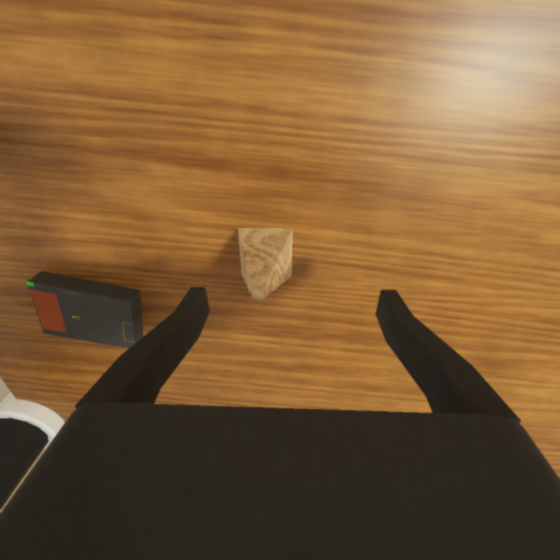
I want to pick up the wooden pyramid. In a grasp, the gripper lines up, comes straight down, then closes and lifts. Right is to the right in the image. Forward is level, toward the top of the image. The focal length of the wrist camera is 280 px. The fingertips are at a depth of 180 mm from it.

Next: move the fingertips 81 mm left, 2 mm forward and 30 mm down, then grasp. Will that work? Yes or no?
No
